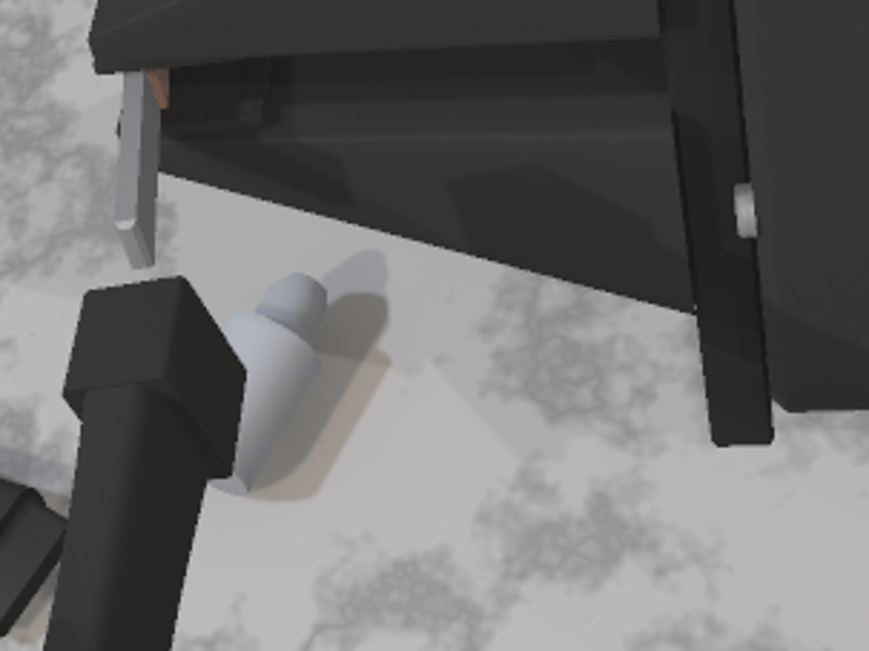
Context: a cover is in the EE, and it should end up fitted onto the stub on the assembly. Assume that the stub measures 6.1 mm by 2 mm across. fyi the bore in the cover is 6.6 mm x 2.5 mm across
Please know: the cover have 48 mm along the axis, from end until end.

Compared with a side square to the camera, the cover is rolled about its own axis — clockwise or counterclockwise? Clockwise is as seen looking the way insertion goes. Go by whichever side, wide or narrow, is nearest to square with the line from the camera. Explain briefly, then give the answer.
Across its leading end, its midline runs from (116, 338) to (218, 323)
Square to the camera, that would run from (111, 319) to (222, 341)
So it's rolled about 31° counterclockwise
So: Counterclockwise
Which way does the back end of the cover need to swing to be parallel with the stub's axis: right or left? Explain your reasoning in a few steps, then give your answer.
Leading end at (166, 330)
20 mm back along its center line: (129, 535)
If it were straight, that would be at (160, 523)
The difference has a component of 30.2 px left
At about 13.16 px/mm, that's 30.2 / 13.16 = 2.3 mm
Its back end leans asin(2.3 / 20) = 7° that way, so its leading end points right
So: Right
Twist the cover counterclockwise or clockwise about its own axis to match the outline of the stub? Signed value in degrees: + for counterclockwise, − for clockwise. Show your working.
Across its leading end, its midline runs from (116, 338) to (218, 323)
Matched to the stub, that would run from (113, 332) to (221, 328)
So it's rolled about 9° counterclockwise
So: -9
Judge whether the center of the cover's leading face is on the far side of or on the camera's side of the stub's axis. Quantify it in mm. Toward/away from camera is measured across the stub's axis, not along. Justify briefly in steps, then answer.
Leading end at (166, 330), stub at (133, 248)
Gap along the axis ≈ 12.5 mm
Pushed straight on, it lands at (170, 227)
Its miss has a component of 22.9 px towards the camera
Scale that way ≈ 8.02 px/mm
Offset = 22.9 / 8.02 = 2.9 mm
So: Camera's side, 2.9 mm
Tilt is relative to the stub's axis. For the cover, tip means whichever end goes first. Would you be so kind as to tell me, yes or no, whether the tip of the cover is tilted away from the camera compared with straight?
No
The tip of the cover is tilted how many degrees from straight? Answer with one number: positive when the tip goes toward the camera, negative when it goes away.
+6°
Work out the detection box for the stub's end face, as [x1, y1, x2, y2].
[120, 228, 147, 269]
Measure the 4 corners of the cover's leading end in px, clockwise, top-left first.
(81, 288), (185, 271), (250, 371), (150, 385)
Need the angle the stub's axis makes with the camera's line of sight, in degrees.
44 degrees
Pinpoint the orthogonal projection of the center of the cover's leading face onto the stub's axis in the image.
(128, 351)
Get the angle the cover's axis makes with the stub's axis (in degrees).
9 degrees
